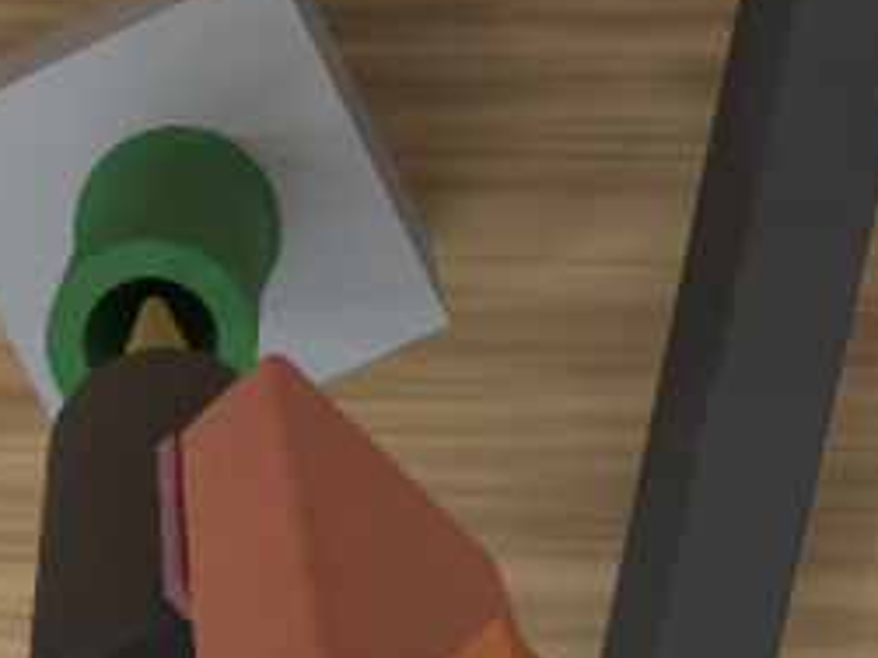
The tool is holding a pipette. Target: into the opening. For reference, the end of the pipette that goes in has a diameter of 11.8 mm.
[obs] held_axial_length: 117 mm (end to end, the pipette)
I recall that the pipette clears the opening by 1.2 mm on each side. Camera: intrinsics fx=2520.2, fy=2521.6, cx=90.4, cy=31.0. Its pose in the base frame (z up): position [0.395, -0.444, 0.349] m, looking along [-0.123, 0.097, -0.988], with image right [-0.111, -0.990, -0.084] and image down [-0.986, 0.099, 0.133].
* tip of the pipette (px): (154, 308)
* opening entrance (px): (150, 343)
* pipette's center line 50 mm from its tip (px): (164, 445)
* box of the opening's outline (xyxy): [82, 276, 219, 410]
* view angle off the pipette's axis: 13°
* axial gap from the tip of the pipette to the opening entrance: 1.3 mm
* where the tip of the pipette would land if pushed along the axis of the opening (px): (154, 305)
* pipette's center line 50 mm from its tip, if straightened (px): (118, 454)
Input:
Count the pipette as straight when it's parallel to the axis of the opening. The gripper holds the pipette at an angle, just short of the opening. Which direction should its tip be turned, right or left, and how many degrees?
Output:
Right, 4 degrees
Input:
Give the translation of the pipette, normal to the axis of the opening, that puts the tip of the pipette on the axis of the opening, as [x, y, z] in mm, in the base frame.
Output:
[-4.0, 0.9, 0.0]
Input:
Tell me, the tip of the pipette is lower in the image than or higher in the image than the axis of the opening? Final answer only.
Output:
higher
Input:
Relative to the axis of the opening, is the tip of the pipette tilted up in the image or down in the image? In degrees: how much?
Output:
down, 1°
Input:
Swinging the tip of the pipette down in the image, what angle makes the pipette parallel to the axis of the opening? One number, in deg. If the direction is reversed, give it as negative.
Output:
-1
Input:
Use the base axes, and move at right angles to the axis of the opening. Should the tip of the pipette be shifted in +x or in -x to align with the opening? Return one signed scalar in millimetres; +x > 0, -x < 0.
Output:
-4.0
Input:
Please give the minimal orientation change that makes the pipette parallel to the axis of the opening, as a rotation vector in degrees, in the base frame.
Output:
[-4, 0, 0]
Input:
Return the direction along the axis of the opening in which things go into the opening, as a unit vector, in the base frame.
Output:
[0.00, 0.00, -1.00]
